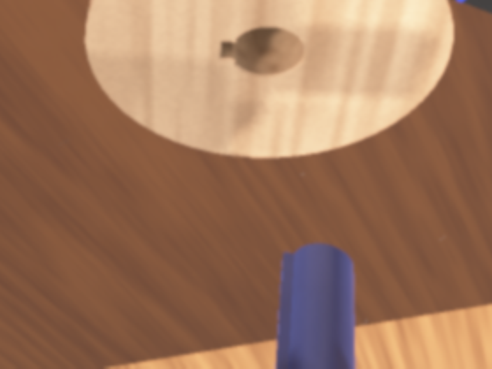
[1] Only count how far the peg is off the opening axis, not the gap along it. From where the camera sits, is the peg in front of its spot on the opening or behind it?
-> behind

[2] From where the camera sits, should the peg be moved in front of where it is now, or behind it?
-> in front

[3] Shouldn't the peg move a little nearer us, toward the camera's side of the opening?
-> Yes

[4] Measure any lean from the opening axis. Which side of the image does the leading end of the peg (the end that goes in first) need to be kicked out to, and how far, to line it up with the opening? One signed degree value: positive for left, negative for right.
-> 7°

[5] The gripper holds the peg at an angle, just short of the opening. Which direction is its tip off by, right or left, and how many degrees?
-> Right, 7 degrees

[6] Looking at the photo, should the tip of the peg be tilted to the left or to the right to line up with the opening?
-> To the left.

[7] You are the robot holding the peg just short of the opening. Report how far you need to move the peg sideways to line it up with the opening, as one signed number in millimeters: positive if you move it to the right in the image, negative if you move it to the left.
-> -4 mm

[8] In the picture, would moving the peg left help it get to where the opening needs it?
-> Yes

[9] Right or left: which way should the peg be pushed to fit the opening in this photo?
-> It should be pushed to the left.

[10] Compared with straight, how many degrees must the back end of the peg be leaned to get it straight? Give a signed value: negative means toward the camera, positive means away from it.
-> +11°

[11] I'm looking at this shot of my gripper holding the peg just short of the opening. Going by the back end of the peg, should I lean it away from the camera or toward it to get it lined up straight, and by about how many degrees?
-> Away from the camera, 11°

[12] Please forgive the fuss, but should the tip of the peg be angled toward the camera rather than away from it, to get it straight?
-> Yes
